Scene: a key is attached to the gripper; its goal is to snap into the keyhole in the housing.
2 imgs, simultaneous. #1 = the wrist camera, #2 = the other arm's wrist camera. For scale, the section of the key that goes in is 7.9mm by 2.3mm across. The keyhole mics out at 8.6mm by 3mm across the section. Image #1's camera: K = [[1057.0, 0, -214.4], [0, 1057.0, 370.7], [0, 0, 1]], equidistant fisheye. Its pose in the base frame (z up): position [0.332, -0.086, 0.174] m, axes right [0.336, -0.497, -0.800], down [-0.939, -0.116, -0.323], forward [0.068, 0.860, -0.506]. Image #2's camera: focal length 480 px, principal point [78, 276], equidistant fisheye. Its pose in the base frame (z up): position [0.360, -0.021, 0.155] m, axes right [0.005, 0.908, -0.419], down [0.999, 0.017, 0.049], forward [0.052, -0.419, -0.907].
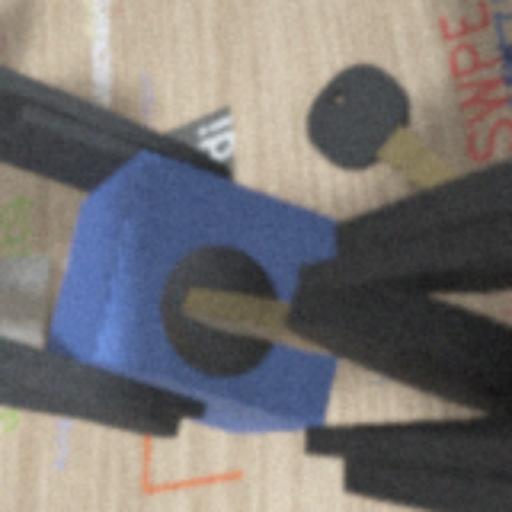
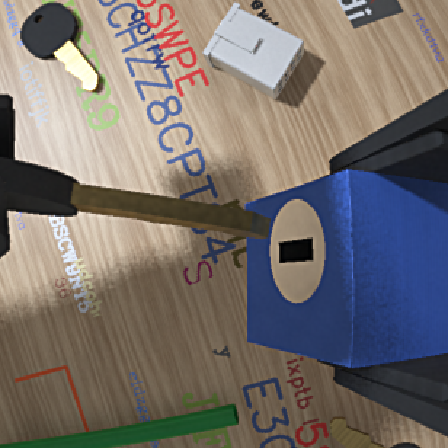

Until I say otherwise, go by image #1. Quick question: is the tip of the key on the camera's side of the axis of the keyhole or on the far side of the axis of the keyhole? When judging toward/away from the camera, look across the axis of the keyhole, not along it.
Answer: camera's side

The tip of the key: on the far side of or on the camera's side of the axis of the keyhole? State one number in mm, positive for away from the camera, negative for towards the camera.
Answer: -5.2

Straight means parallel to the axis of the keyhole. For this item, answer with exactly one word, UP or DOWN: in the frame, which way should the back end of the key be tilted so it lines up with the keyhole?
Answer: UP

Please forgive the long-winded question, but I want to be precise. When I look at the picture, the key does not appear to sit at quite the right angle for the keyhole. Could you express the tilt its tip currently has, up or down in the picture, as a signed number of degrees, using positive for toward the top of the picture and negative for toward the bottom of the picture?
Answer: +15°

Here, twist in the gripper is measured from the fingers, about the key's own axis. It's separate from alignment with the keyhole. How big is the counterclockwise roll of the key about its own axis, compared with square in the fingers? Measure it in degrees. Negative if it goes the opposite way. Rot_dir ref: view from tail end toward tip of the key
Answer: -19

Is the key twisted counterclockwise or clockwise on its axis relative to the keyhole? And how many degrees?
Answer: clockwise, 2°

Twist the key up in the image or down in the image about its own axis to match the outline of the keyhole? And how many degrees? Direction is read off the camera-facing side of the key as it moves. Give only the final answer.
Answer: down, 2°

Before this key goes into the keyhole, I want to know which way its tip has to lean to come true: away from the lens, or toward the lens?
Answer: Away from the lens

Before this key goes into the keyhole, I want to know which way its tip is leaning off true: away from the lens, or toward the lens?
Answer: Toward the lens

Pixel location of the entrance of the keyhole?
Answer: [221, 310]

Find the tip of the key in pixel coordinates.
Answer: [202, 309]

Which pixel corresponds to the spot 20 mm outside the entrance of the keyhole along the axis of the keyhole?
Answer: [310, 280]

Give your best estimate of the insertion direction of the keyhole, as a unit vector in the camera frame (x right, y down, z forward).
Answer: [0.01, 0.07, 1.00]

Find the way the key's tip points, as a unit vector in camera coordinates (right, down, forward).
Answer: [-0.15, -0.15, 0.98]

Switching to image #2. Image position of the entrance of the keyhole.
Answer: [295, 251]

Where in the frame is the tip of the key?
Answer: [266, 229]

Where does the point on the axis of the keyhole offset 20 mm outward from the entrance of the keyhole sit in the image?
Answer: [155, 250]

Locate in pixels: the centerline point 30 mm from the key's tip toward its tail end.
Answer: [19, 190]

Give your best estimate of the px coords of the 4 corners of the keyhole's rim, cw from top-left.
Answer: [279, 242], [312, 237], [313, 260], [279, 263]

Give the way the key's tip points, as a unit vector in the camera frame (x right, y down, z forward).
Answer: [0.98, 0.15, -0.09]

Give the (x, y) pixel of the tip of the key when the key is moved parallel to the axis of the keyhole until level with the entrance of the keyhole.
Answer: [314, 230]

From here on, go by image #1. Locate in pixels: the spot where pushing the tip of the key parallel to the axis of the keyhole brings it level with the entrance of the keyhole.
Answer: [176, 319]
